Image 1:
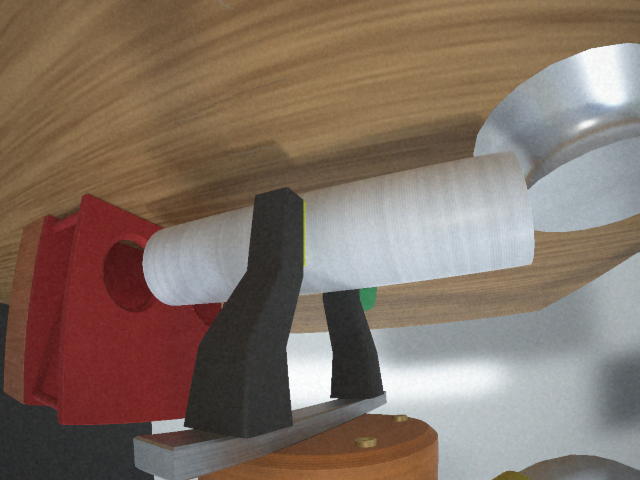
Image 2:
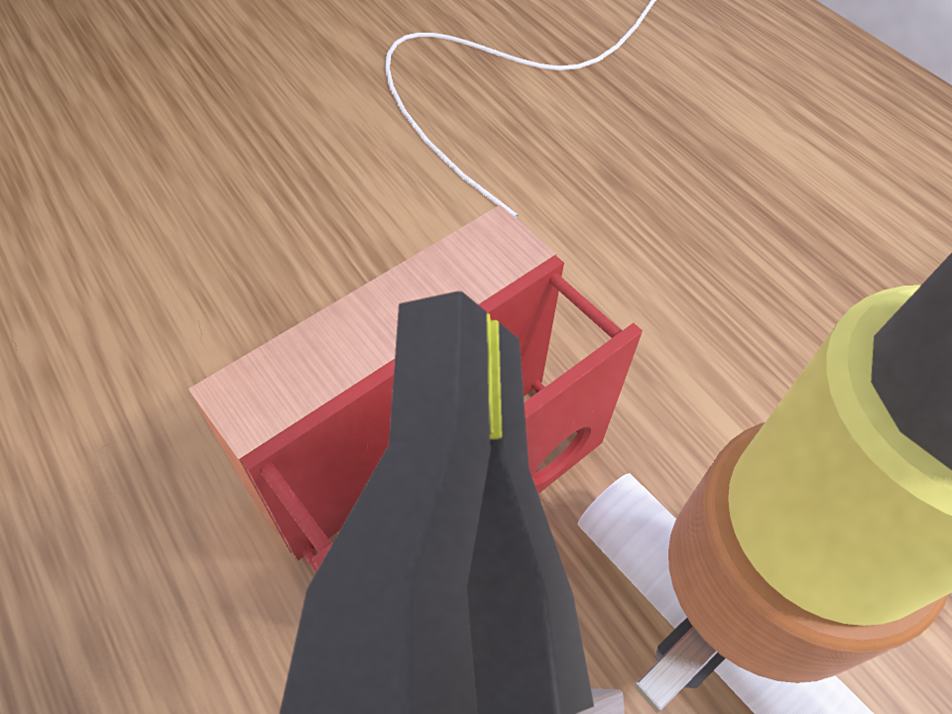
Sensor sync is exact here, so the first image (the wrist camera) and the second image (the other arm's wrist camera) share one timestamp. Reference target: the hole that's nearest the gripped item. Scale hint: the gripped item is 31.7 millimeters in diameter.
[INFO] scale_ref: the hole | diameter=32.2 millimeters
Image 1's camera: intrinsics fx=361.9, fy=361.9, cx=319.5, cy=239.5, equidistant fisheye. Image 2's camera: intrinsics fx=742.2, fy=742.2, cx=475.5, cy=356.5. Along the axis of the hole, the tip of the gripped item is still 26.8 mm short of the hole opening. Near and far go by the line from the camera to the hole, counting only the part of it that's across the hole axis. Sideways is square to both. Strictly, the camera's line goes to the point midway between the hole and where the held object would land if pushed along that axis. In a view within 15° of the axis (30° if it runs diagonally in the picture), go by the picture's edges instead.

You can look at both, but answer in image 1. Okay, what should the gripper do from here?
It's lined up and straight, so push it straight in.
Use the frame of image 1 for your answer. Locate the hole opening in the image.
(134, 272)
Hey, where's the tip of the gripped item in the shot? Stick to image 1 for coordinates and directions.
(172, 266)
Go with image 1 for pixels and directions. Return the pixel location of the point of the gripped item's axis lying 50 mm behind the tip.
(275, 249)
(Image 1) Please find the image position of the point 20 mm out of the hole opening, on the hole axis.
(162, 268)
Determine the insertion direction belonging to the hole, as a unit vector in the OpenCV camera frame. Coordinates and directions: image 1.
[-0.91, 0.16, 0.40]
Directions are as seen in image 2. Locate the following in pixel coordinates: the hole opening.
(561, 456)
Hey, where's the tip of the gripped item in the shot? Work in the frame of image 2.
(604, 499)
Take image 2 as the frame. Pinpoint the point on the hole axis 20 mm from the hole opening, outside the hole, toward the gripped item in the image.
(593, 488)
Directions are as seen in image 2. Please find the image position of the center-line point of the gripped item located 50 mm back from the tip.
(692, 590)
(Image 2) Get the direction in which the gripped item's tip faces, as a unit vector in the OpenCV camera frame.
[-0.64, -0.65, 0.41]
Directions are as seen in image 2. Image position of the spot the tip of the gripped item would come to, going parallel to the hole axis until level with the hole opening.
(561, 456)
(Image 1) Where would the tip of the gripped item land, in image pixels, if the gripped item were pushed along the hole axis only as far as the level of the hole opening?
(134, 273)
